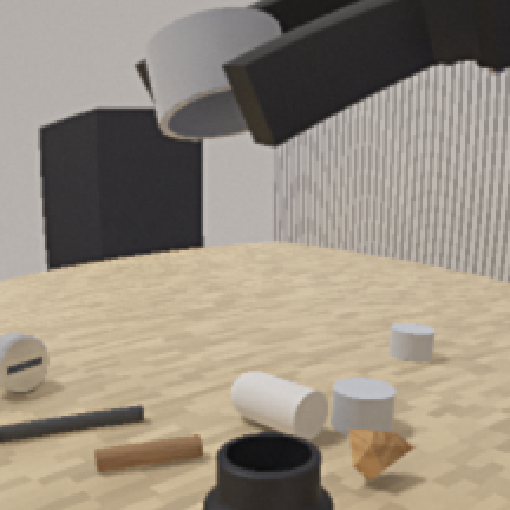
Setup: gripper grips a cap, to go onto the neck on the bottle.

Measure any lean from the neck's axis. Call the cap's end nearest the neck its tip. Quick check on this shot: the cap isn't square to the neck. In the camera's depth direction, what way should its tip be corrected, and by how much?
Away from the camera, 16°

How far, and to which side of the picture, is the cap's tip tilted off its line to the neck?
12° to the right

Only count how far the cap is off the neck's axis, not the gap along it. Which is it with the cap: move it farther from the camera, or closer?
Move it closer to the camera, 8.0 mm.

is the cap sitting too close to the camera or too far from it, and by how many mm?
too far from the camera, 8.0 mm

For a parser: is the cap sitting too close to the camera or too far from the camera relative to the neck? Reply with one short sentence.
It is too far from the camera.

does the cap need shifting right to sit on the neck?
yes
